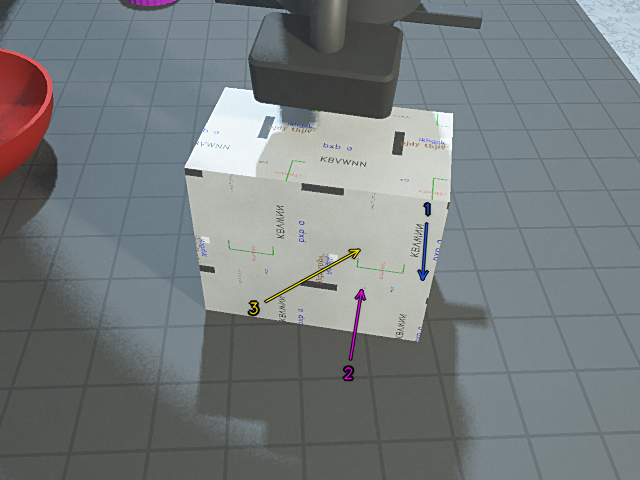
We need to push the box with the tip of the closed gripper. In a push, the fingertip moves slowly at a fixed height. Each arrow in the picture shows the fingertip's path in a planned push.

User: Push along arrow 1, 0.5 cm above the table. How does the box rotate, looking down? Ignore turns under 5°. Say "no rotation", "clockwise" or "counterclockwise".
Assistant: clockwise
